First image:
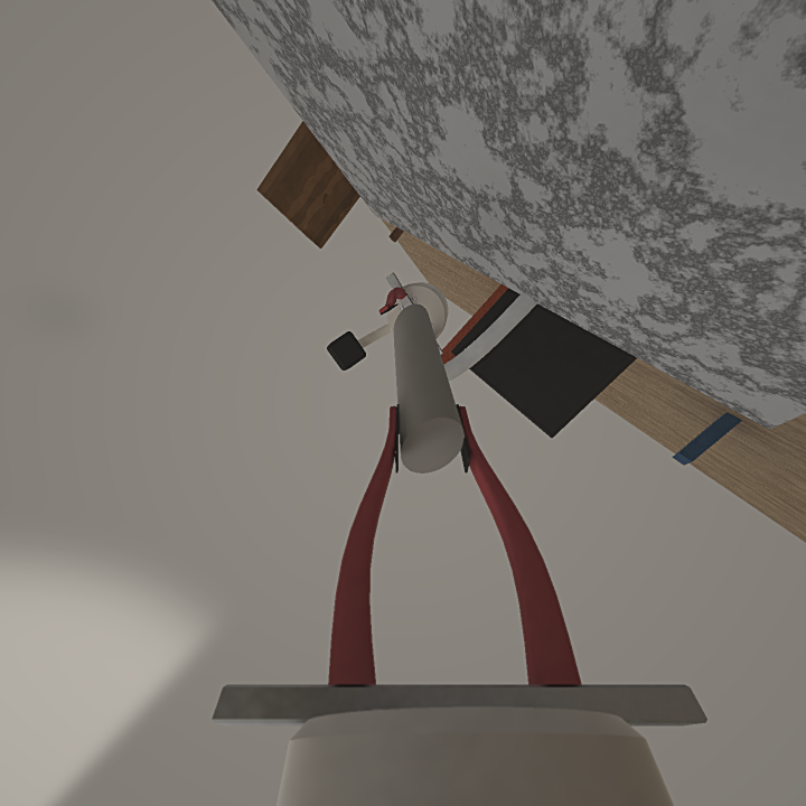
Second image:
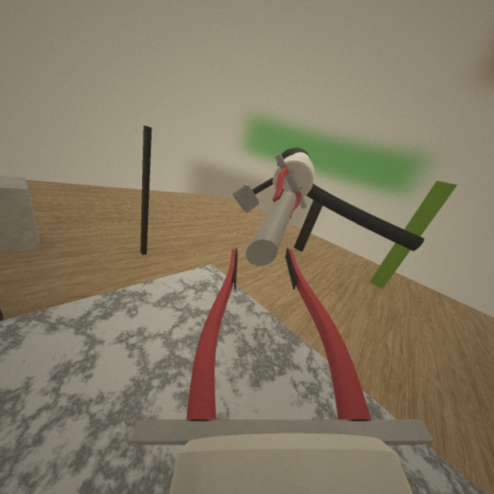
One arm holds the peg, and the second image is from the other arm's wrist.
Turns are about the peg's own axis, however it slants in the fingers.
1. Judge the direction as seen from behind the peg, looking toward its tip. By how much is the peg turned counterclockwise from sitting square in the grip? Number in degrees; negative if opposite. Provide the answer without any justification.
-20

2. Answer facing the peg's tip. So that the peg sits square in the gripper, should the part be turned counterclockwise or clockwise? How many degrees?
clockwise, 20°

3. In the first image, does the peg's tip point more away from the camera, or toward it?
away

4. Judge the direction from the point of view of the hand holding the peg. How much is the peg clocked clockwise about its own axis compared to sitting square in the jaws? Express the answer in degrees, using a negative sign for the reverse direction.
20
